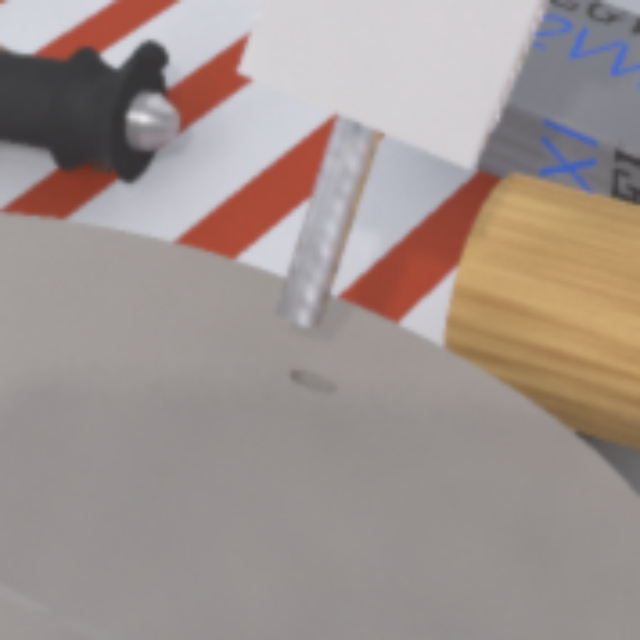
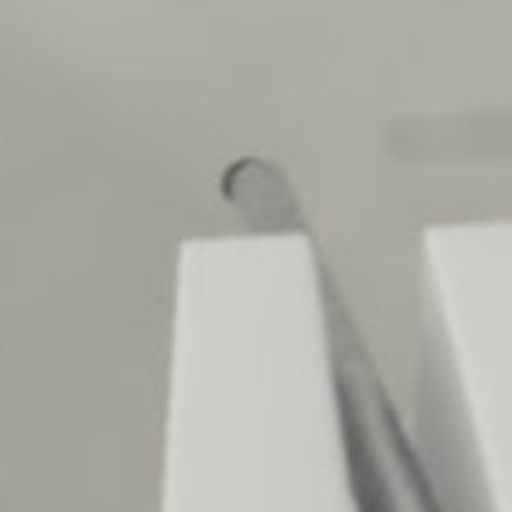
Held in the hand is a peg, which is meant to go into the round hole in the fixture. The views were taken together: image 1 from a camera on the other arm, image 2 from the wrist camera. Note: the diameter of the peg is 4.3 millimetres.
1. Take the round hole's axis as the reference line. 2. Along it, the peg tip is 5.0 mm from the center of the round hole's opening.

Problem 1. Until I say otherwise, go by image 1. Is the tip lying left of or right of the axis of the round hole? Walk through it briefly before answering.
Tip at (297, 319), round hole at (313, 381)
Gap along the axis ≈ 5.0 mm
Pushed straight in, it lands at (280, 367)
Its miss has a component of 35.9 px left
Scale that way ≈ 10.9 px/mm
Offset = 35.9 / 10.9 = 3.3 mm
Answer: left
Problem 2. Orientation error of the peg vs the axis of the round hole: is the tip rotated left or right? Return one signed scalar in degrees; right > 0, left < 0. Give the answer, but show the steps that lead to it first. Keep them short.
Tip at (297, 319)
10 mm back along its center line: (330, 215)
If it were straight, that would be at (334, 219)
The difference has a component of 5.1 px left
At about 11.17 px/mm, that's 5.1 / 11.17 = 0.5 mm
Its back end leans asin(0.5 / 10) = 3° that way, so its tip points right
Answer: 3
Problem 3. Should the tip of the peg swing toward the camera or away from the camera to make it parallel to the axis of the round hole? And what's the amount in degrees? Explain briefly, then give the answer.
If it were straight, the peg would be seen about 71° from end-on
It's seen about 78° from end-on
Its back end leans 78 - 71 = 7° away from the camera, so its tip points toward the camera
Answer: away, 7 degrees
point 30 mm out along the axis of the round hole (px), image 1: (427, 78)
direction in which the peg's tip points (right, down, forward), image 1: [-0.30, 0.91, 0.27]
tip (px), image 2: (259, 184)
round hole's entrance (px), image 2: (249, 182)
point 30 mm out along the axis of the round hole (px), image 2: (306, 470)
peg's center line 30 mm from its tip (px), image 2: (378, 462)
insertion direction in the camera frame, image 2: [-0.11, -0.40, 0.91]
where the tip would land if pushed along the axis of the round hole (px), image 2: (251, 147)
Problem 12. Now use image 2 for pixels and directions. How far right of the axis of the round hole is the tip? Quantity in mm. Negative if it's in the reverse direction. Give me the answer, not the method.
0.7
